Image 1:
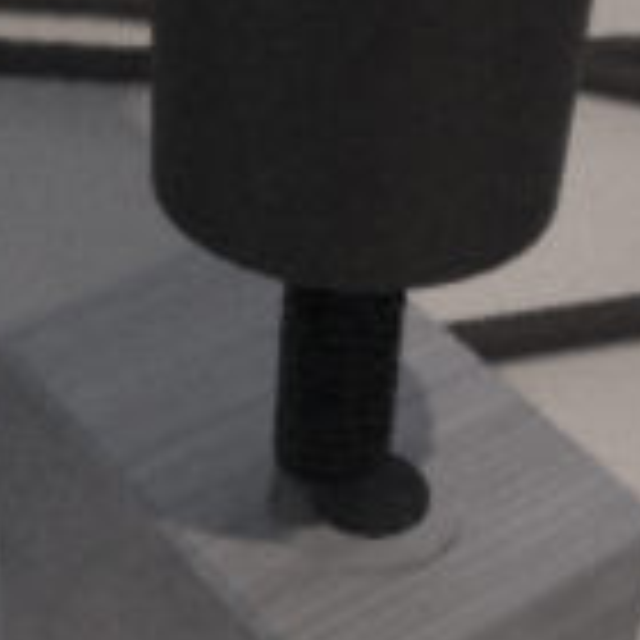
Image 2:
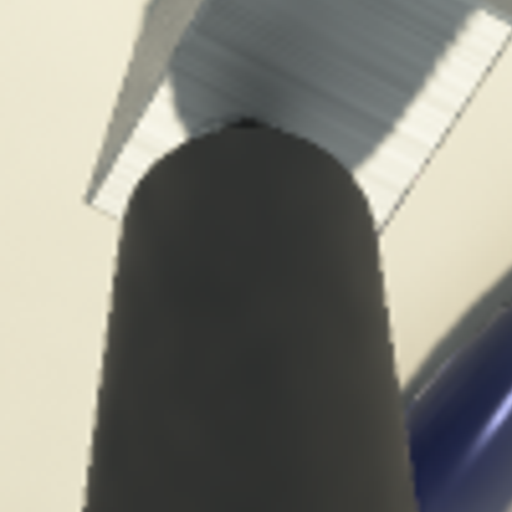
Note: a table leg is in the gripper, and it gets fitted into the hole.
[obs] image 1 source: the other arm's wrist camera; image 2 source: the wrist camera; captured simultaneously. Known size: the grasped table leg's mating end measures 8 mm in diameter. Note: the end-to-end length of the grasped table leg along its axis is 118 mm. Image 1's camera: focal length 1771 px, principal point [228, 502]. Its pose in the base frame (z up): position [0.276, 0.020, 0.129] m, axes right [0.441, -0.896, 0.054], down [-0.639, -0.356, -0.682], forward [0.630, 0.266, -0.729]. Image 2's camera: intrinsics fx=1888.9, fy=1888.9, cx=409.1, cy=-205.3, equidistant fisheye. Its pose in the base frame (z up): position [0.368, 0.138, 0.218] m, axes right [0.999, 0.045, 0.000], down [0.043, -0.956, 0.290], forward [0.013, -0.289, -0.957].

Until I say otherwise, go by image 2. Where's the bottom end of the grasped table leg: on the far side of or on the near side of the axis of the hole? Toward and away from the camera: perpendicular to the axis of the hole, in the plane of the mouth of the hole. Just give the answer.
near side
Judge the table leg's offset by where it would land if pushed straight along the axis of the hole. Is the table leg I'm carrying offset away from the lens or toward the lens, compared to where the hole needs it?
It's offset toward the lens.
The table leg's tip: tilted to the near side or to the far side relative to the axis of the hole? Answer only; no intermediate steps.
far side
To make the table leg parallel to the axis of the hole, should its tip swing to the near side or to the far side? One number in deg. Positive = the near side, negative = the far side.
5
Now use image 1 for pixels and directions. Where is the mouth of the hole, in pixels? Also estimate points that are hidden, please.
[367, 491]
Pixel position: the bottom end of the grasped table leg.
[330, 457]
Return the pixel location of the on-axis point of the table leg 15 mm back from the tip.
[346, 269]
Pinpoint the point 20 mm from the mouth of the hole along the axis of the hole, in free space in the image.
[406, 255]
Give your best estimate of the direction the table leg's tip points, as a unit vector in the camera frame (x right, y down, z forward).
[-0.03, 0.75, 0.66]
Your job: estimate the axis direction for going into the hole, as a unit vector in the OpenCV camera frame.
[-0.05, 0.68, 0.73]
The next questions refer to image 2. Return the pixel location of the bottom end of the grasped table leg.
[248, 151]
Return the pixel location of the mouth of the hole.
[239, 174]
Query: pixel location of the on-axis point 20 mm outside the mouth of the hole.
[222, 273]
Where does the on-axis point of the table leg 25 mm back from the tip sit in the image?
[248, 261]
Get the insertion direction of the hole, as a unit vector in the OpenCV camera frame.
[0.00, -0.29, 0.96]
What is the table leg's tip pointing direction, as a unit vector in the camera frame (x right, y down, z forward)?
[-0.08, -0.23, 0.97]
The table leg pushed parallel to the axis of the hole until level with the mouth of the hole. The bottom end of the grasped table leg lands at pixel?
[249, 147]
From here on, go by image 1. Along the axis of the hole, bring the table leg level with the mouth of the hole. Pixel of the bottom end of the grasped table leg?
[329, 465]
